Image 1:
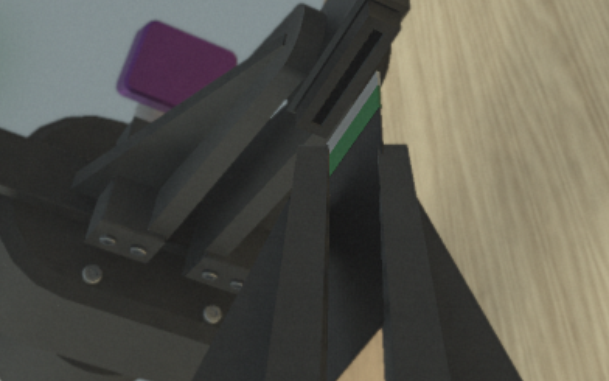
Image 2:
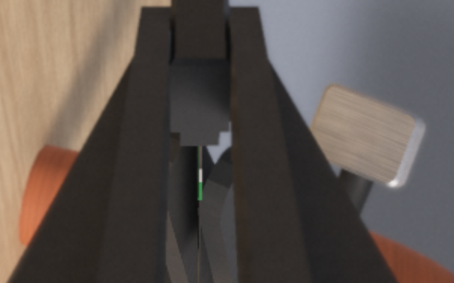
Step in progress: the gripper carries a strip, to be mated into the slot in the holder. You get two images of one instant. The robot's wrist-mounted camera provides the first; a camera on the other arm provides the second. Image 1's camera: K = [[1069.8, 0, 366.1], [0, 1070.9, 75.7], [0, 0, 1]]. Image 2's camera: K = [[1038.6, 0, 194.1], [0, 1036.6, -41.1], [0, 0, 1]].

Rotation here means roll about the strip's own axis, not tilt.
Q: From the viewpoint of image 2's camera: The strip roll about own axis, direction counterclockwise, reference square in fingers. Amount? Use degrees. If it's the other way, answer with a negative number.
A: 29

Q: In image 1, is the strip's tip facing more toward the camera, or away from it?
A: away

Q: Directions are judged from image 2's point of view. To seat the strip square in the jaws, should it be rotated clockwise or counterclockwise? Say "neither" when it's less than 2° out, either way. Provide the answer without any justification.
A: clockwise

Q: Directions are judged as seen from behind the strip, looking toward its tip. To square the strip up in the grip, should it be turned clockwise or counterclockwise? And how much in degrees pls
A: counterclockwise, 29°
